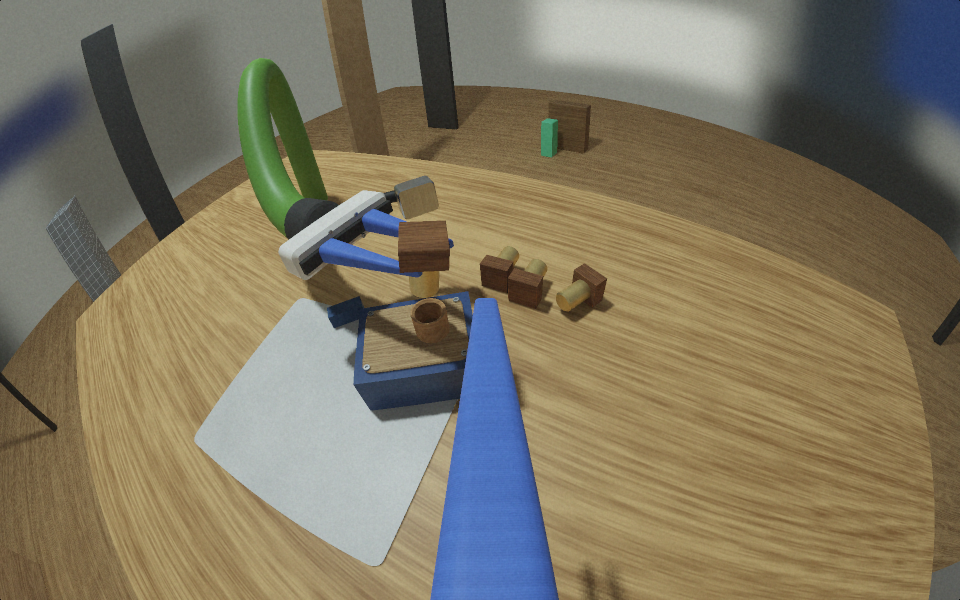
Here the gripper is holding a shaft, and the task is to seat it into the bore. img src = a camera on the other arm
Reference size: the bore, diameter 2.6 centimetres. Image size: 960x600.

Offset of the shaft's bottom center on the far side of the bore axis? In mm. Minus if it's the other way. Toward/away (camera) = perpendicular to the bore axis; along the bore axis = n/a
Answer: -2

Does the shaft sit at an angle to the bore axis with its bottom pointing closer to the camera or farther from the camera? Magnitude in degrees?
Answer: 5.1° farther

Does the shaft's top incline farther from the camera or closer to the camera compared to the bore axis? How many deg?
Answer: 5.1° closer

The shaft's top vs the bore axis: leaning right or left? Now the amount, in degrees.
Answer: 8.1° right
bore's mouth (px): (427, 310)
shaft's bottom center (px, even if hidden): (424, 288)
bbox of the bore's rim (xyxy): [414, 300, 441, 321]
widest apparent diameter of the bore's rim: 28 px
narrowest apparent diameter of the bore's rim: 20 px
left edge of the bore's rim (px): (414, 314)
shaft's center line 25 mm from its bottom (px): (423, 266)
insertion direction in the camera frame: [0.07, 0.71, 0.70]
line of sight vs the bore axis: 45.3°
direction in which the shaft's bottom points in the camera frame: [-0.09, 0.68, 0.73]
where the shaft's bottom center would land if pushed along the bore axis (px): (430, 311)
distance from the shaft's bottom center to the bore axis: 3 mm
